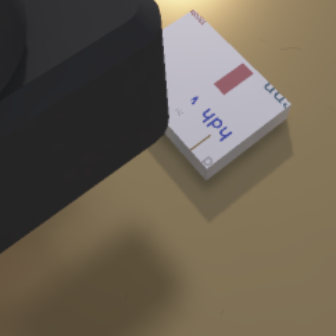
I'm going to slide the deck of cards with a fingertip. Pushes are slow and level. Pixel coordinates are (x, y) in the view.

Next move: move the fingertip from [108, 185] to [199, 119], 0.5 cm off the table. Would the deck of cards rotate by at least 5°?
Yes
